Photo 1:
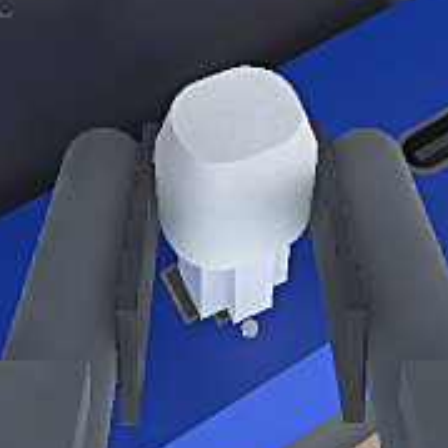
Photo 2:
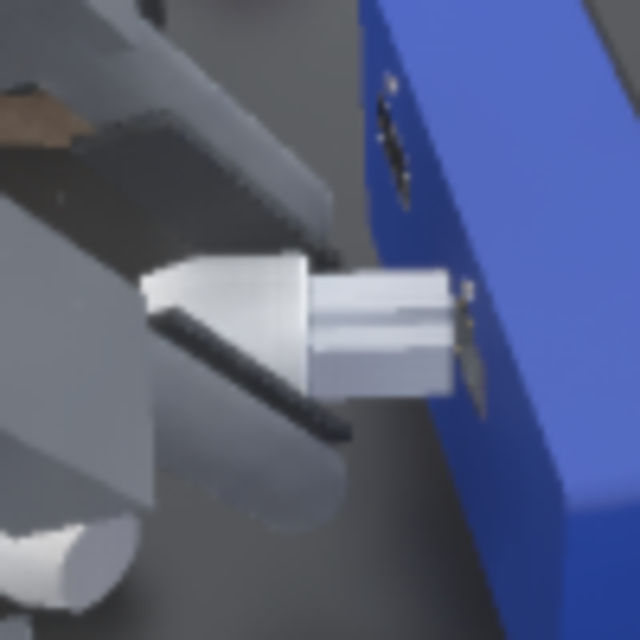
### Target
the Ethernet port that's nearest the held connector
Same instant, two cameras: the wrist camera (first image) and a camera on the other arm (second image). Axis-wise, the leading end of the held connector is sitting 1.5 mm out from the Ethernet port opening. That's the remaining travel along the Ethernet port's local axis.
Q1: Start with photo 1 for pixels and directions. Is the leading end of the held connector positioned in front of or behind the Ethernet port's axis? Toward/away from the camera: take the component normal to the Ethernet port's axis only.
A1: in front
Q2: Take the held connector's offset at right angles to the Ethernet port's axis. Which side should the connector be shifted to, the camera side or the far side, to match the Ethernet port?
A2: The far side, 2 mm.
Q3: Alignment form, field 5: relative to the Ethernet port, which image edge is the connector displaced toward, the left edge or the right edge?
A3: Right edge
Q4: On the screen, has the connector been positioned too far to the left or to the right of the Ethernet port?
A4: It has been positioned too far to the right.
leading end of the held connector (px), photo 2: (451, 331)
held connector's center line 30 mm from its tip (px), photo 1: (236, 126)
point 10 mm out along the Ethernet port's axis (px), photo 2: (376, 369)
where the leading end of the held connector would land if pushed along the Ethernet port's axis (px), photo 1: (234, 283)
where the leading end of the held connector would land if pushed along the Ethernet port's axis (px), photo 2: (465, 329)
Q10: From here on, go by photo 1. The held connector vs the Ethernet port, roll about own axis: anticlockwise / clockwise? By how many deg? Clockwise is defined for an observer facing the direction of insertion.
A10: clockwise, 2°
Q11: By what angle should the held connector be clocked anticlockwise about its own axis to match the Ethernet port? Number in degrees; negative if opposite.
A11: 2
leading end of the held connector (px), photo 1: (232, 278)
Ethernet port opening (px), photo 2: (467, 355)
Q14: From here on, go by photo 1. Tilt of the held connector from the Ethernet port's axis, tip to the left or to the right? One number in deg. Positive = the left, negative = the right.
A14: 9
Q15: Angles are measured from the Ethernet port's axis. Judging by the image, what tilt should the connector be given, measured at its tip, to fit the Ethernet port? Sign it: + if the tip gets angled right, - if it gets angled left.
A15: 9°
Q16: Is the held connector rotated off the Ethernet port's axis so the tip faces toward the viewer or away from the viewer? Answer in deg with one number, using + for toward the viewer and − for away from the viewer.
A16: 2
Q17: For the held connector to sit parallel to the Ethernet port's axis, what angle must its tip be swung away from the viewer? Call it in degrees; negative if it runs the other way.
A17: 2
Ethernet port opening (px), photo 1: (217, 271)
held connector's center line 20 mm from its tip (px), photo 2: (262, 339)
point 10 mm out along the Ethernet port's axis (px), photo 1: (205, 233)
